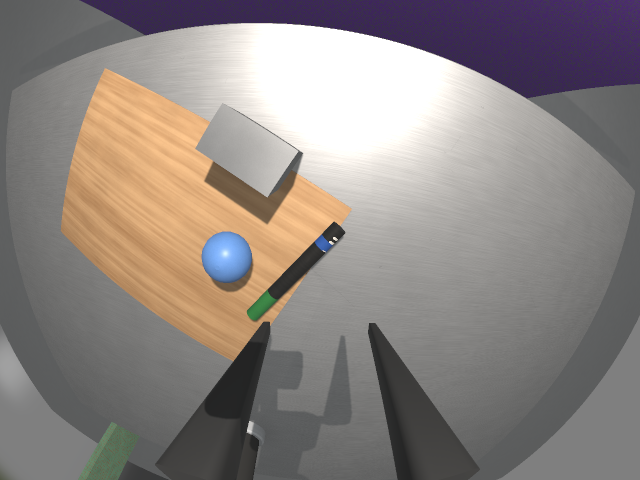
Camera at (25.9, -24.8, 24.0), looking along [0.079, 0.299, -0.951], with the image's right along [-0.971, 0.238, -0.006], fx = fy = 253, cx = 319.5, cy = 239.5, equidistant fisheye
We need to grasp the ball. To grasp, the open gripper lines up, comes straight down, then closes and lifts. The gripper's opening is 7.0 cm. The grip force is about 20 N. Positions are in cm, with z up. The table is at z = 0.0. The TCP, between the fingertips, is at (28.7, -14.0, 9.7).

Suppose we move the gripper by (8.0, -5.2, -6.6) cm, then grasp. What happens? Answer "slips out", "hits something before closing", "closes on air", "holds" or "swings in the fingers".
holds
